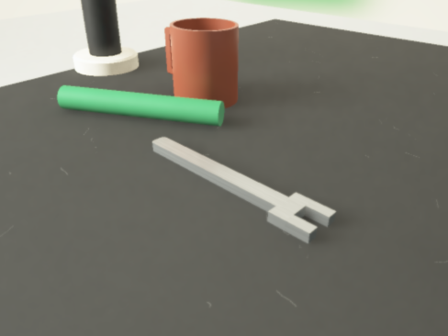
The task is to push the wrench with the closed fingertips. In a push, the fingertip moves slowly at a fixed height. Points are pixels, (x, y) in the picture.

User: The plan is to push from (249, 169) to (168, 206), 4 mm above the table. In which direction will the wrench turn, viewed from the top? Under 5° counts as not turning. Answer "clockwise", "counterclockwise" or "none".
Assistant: counterclockwise
